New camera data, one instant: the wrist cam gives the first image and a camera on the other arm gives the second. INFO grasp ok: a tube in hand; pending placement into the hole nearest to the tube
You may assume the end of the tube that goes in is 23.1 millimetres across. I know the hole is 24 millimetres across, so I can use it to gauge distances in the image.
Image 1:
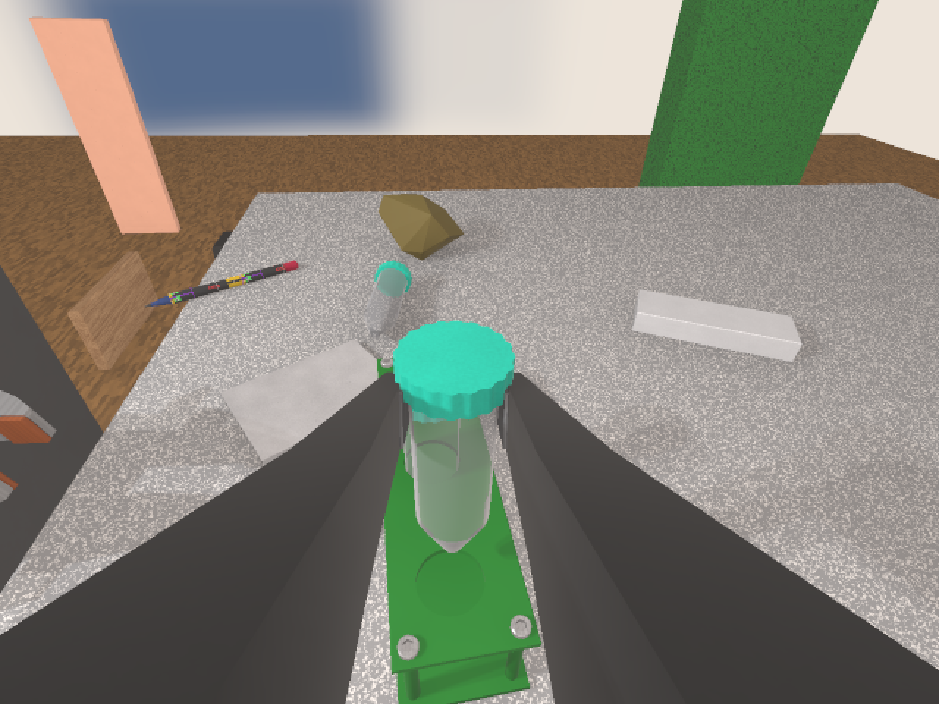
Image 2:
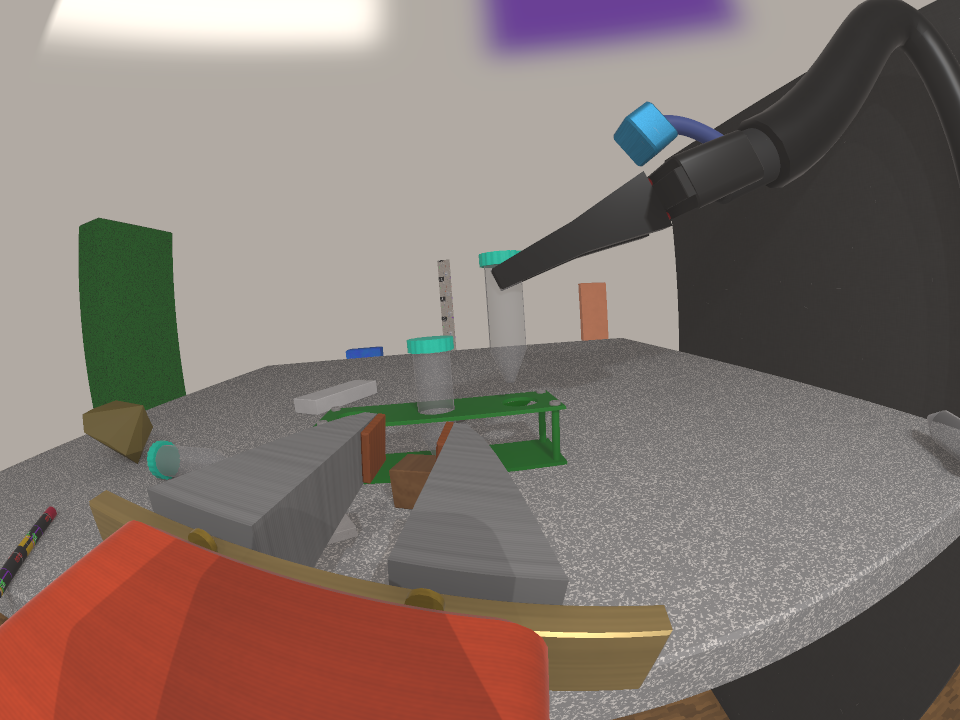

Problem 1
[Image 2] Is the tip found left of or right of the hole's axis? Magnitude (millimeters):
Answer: left, 5.4 mm
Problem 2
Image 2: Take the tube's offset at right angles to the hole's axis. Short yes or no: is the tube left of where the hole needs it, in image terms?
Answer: Yes
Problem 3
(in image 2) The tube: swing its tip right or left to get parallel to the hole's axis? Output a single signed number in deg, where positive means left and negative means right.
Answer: 0
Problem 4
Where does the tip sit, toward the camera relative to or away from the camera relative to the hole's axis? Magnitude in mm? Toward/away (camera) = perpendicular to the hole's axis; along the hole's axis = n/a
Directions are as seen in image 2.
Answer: away, 0.4 mm
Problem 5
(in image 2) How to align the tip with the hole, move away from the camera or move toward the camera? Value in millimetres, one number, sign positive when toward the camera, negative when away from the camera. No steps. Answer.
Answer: 0.4
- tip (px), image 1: (452, 545)
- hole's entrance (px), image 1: (450, 580)
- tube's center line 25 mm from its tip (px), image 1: (452, 500)
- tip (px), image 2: (510, 381)
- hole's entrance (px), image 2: (519, 401)
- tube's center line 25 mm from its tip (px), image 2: (507, 342)
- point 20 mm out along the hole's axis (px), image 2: (518, 371)
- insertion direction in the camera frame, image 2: [0.07, 0.99, 0.14]
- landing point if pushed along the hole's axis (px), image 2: (511, 401)
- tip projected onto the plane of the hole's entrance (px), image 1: (452, 565)
